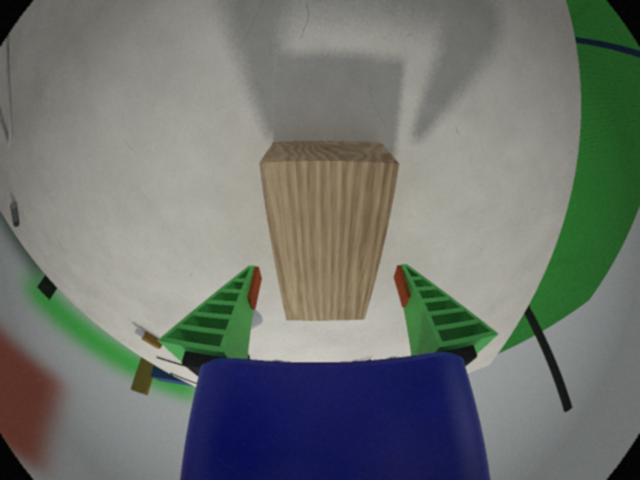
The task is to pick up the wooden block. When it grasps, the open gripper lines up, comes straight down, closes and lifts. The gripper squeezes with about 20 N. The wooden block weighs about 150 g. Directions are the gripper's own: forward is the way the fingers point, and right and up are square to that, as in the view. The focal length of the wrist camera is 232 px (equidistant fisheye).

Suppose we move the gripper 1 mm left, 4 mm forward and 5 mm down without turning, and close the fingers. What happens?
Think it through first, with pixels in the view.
Open fingertips: [262, 272] and [390, 271]
Their height above the table: 42 mm
Way in: clear.
Between the pads: nothing. They close 7 mm short of it.
Answer: The fingers miss it, and close on air.
